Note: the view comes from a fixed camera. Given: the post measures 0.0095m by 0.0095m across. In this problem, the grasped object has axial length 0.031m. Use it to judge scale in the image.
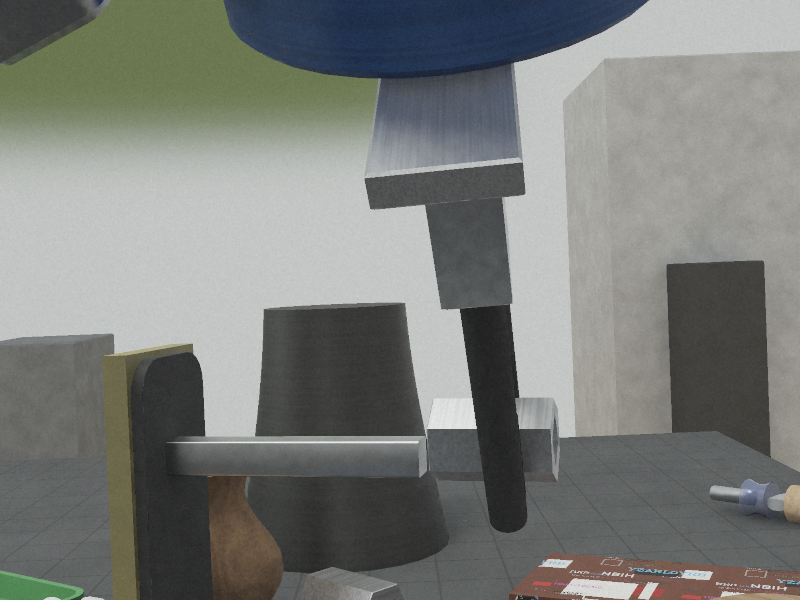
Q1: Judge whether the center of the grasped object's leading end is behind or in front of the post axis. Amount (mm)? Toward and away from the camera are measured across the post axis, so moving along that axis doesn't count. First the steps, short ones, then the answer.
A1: Leading end at [435, 439], post at [422, 456]
Gap along the axis ≈ 3.6 mm
Pushed straight on, it lands at [421, 439]
Its miss has a component of 0.7 px toward the viewer
Scale that way ≈ 0.81 px/mm
Offset = 0.7 / 0.81 = 0.9 mm
Final answer: In front, 0.9 mm
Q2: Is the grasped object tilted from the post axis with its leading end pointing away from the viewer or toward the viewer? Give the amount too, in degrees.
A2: Away, 1°
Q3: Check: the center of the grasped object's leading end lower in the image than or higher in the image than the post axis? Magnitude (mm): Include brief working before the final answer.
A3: Leading end at [435, 439], post at [422, 456]
Gap along the axis ≈ 3.6 mm
Pushed straight on, it lands at [421, 439]
Its miss has a component of 16.6 px toward the top of the picture
Scale that way ≈ 3.86 px/mm
Offset = 16.6 / 3.86 = 4.3 mm
Final answer: Higher, 4.3 mm
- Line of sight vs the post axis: 78°
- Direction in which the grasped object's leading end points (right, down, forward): [-0.97, 0.03, 0.25]
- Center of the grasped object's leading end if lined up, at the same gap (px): [436, 456]
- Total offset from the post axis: 4.4 mm
